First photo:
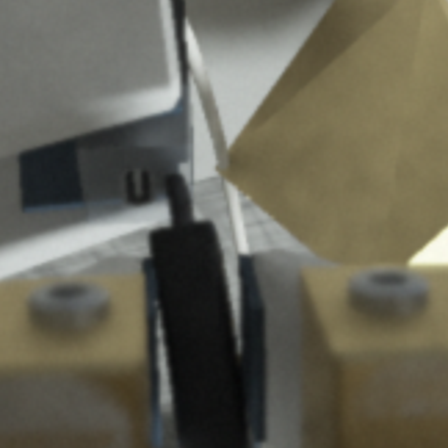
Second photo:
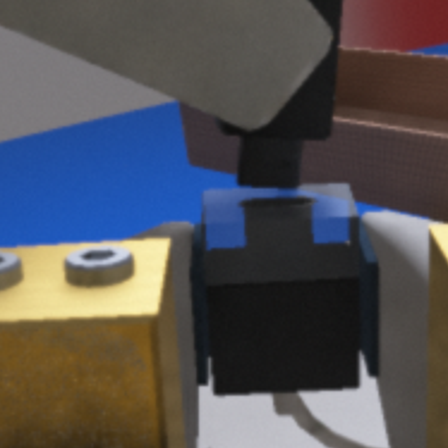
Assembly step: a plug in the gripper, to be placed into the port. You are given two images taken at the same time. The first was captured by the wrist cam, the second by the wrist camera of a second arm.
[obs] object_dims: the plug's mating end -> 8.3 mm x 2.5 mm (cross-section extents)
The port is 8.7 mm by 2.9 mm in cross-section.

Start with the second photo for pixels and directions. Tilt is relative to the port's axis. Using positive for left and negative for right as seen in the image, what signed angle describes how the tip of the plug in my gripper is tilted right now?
7°
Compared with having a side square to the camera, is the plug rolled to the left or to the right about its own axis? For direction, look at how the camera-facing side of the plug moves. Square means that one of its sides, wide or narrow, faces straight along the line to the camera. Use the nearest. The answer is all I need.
Right
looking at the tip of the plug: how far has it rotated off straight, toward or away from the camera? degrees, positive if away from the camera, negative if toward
-6°
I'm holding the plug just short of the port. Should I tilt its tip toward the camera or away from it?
Away from the camera.
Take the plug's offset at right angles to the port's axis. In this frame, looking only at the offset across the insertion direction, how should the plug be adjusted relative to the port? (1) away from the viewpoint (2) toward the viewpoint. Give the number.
2
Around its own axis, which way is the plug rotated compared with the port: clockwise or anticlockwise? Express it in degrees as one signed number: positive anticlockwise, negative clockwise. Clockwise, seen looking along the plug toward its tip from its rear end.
+7
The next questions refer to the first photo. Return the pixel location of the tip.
(177, 186)
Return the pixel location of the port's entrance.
(138, 187)
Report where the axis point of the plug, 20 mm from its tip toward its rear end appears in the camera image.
(203, 350)
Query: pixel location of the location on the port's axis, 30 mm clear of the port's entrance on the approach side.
(147, 429)
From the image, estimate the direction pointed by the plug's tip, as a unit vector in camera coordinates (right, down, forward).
[-0.13, -0.96, 0.25]
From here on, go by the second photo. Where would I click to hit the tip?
(267, 186)
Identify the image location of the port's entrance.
(277, 202)
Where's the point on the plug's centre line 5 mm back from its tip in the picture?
(270, 148)
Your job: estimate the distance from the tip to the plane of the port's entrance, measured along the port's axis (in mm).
0.7 mm
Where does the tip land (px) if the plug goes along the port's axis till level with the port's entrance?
(267, 191)
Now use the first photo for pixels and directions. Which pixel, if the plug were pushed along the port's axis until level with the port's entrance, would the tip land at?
(177, 181)
